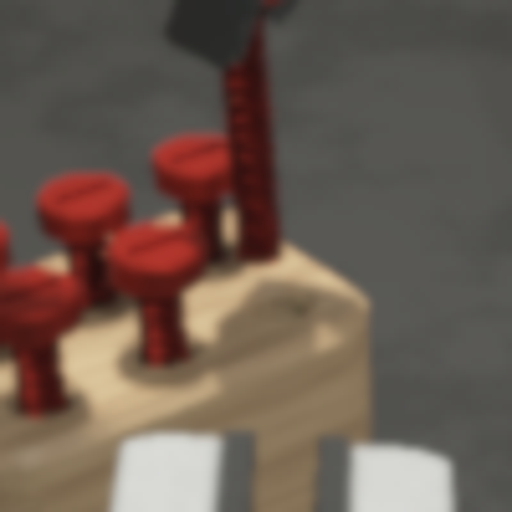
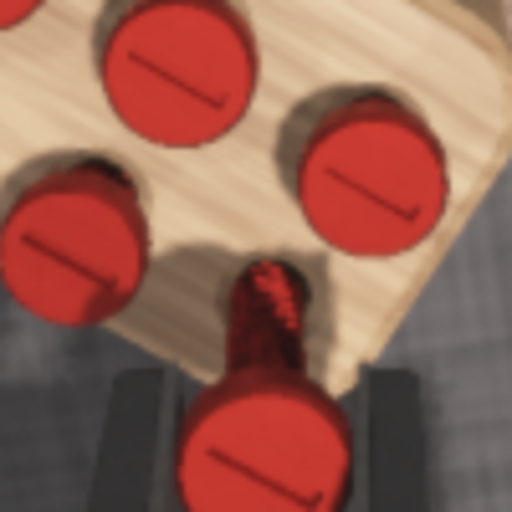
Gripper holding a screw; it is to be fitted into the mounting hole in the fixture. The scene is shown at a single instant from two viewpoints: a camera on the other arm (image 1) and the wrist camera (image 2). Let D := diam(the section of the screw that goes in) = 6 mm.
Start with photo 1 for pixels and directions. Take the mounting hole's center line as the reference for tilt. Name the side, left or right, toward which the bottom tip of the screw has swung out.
right
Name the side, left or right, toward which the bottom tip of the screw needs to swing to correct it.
left
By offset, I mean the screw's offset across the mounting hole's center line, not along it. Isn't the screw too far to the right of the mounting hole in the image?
No
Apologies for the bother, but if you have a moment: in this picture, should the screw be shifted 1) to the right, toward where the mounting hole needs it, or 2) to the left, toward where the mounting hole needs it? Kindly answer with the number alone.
1
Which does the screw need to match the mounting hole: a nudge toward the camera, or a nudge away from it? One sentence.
It needs a nudge toward the camera.
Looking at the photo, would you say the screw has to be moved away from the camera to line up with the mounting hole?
No
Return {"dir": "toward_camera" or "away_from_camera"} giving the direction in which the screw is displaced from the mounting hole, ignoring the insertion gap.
{"dir": "away_from_camera"}
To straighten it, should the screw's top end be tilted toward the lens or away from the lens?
Toward the lens, 5 degrees.
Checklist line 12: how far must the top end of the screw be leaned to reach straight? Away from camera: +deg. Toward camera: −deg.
-5°
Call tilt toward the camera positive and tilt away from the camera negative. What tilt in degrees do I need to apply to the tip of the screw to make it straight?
-5°
